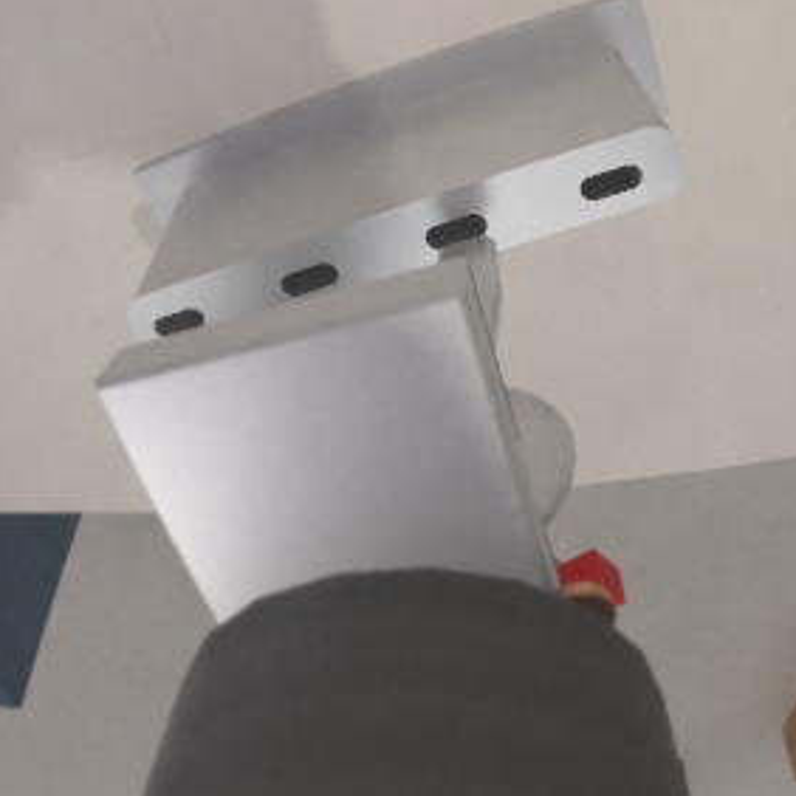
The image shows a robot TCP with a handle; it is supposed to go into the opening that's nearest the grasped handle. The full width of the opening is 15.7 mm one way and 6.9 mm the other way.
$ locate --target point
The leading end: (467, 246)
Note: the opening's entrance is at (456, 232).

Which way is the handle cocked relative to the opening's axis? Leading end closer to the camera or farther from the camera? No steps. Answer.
Farther

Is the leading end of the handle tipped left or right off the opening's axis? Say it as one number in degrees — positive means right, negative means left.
2

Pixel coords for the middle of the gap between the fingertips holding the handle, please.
(462, 353)

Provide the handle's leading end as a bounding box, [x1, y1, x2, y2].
[449, 237, 484, 255]

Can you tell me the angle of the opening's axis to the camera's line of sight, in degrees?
31°

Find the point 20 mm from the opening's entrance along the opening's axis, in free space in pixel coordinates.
(460, 278)

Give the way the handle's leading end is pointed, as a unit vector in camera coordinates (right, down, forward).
[0.02, -0.35, 0.94]

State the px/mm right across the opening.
4.1

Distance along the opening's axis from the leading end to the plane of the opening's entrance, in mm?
7 mm

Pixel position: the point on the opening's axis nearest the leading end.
(457, 246)

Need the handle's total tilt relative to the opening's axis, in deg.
15°
